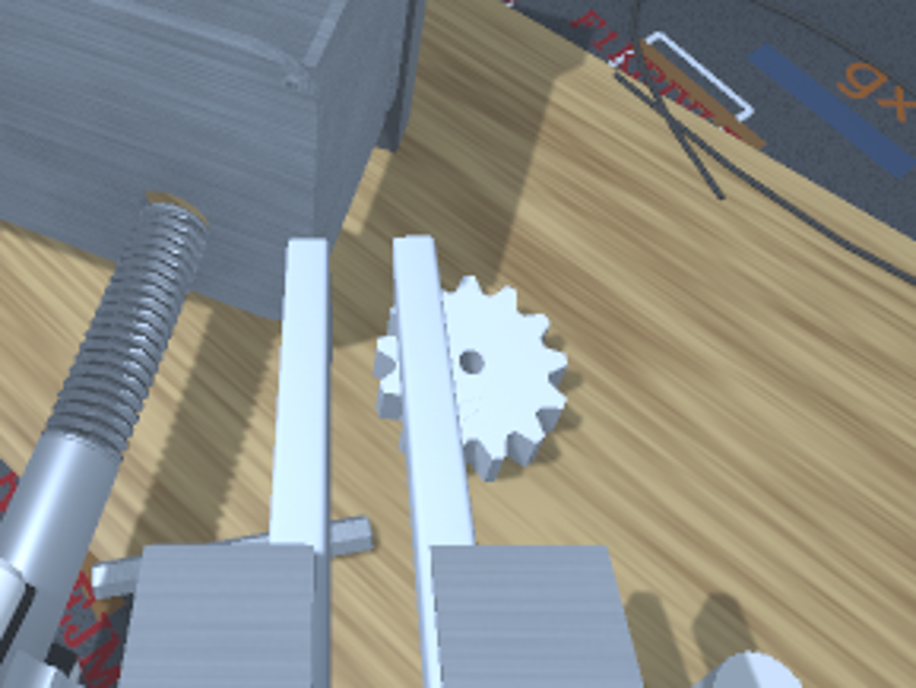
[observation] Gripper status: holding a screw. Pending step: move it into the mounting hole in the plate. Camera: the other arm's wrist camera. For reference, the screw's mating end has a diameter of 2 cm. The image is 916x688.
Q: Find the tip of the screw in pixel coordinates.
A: (175, 223)
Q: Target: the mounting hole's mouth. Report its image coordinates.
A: (174, 215)
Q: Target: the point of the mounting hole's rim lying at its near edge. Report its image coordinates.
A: (182, 199)
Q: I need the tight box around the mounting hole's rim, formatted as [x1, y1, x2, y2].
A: [139, 191, 209, 238]
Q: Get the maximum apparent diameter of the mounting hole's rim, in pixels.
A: 77 px
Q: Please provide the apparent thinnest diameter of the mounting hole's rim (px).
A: 35 px
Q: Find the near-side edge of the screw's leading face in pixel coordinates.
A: (183, 207)
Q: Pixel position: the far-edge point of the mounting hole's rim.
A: (166, 230)
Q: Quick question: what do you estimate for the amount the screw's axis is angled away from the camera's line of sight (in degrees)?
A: 61°
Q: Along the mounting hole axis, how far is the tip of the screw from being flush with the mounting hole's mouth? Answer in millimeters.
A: 2 mm
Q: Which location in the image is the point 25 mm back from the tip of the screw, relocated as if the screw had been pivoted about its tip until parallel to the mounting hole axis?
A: (132, 306)
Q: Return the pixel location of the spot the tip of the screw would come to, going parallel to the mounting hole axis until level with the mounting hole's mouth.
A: (179, 216)
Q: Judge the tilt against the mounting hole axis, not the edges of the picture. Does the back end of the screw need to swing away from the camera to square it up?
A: Yes
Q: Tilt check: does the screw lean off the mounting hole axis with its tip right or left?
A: Left
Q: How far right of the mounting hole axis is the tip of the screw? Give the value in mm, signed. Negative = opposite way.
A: 1
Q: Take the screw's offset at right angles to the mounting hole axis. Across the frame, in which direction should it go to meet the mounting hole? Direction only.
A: left
